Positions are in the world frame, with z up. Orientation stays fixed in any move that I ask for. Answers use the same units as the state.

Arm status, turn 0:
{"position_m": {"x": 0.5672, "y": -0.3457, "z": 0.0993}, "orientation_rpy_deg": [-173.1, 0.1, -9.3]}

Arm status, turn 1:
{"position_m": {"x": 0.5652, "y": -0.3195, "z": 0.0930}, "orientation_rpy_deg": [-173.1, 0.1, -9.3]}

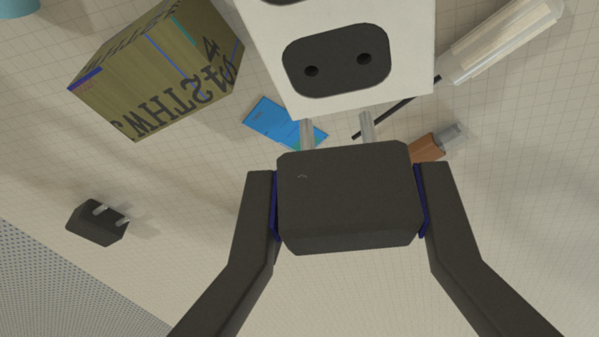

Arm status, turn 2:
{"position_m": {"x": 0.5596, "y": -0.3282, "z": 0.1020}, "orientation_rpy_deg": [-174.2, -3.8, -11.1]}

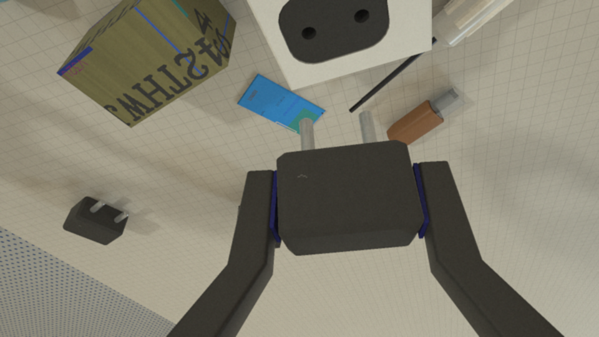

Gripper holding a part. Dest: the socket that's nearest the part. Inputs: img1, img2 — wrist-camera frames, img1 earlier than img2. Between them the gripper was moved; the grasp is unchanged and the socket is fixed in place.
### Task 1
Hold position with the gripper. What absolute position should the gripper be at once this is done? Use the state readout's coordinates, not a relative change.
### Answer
{"x": 0.5596, "y": -0.3282, "z": 0.1020}
